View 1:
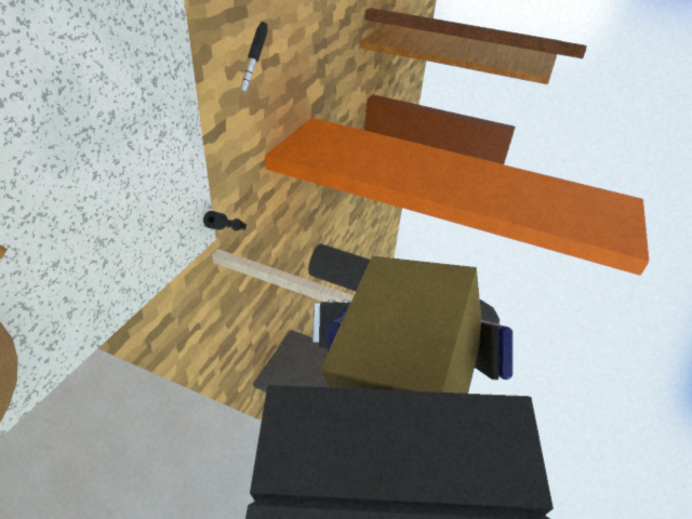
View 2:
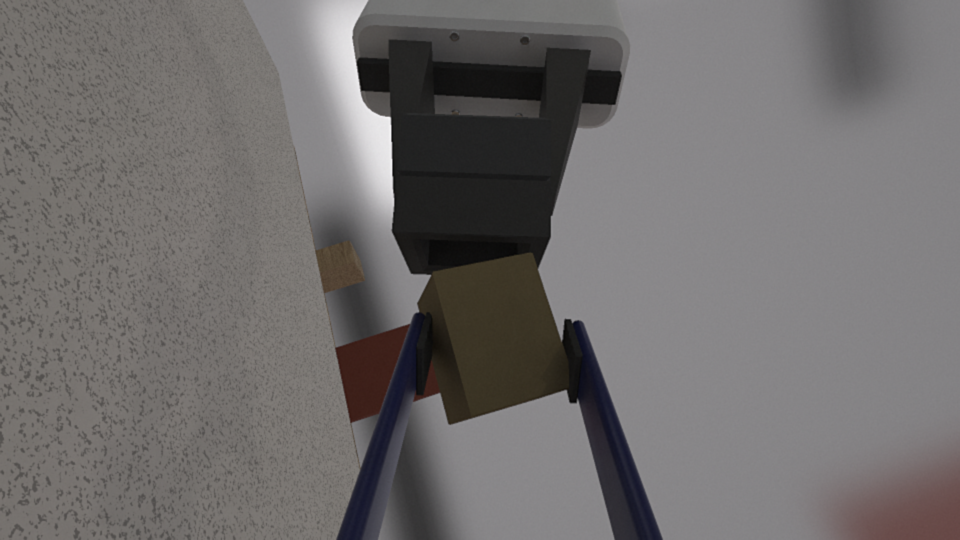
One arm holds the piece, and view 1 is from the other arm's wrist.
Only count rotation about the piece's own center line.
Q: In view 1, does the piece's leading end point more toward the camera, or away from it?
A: Toward
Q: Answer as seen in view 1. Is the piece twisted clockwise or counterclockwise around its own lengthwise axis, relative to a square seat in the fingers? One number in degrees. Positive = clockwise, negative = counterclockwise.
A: -15
